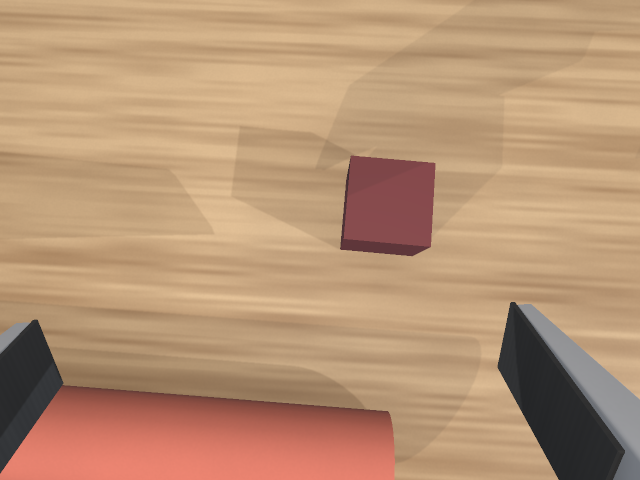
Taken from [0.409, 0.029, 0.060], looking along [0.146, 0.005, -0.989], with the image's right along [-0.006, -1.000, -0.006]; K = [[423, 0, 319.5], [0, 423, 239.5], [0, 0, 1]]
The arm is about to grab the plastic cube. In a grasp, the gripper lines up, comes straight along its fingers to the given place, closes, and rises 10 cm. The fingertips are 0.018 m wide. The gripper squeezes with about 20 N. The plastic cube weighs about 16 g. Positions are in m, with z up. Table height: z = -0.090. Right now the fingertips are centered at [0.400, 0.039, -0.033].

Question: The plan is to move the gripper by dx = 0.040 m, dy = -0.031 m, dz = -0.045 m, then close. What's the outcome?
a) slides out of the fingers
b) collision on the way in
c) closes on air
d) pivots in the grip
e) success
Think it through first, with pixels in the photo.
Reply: Open fingertips: [241, 212] and [530, 201]
Their height above the table: 0.012 m
Way in: clear.
The fingers overlap it by 0.020 m from their tips.
Width at the pads: 0.027 m
Once gripped, the pads press on it head-on.
Weight: about 16 g
Center of mass: [384, 209]
The pads can hold that.
Answer: e
